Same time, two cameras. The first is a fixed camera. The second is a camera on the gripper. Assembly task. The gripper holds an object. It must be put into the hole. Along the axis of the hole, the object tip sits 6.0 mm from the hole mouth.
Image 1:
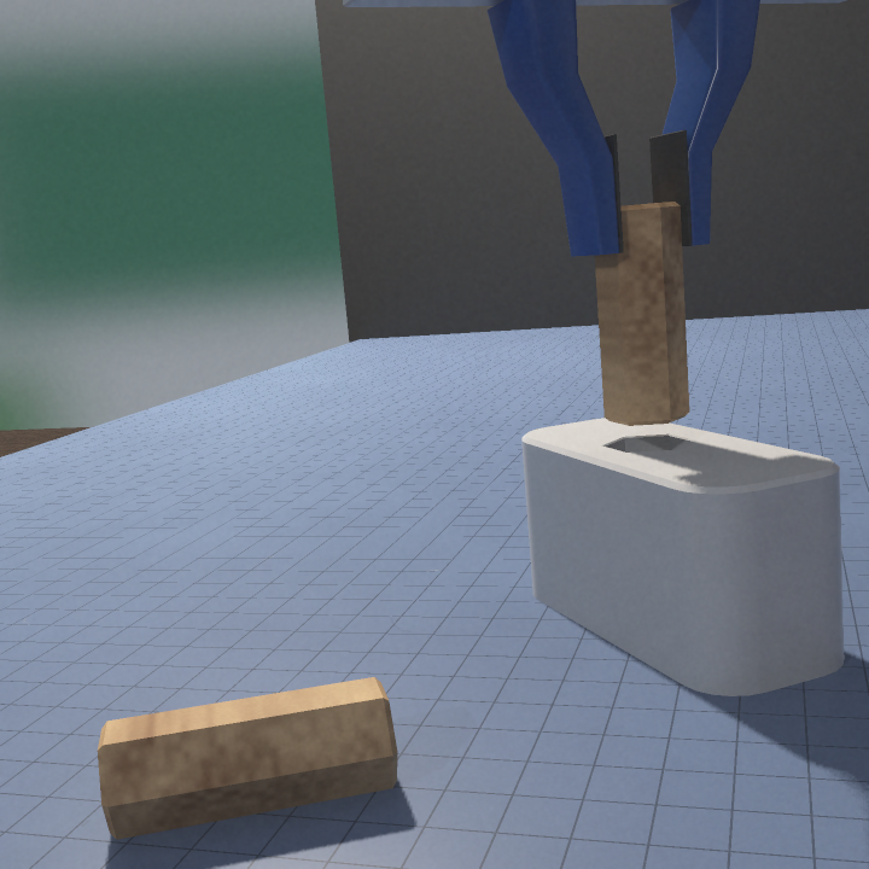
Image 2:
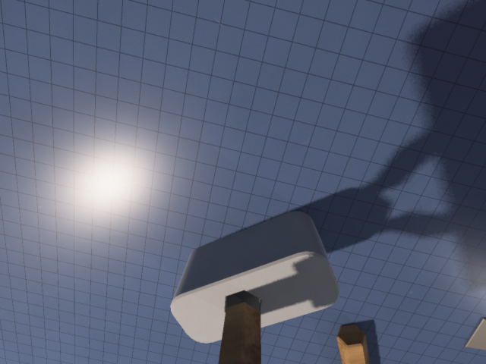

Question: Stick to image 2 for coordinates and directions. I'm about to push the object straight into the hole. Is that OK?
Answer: Yes. It's lined up and straight, so push it straight in.
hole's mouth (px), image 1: [648, 442]
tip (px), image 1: [646, 419]
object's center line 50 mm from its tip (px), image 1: [636, 211]
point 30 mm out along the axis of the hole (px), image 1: [641, 320]
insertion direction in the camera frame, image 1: [0.09, 0.98, 0.18]
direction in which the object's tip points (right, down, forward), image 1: [0.09, 0.98, 0.18]
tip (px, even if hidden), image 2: [242, 315]
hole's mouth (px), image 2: [242, 306]
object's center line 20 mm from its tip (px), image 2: [240, 352]
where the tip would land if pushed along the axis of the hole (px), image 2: [243, 306]
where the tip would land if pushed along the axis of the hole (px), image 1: [648, 443]
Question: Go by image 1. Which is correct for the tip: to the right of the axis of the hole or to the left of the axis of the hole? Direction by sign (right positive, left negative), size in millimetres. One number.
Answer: 0.0
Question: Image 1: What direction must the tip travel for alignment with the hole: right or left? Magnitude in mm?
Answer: 0.0 mm
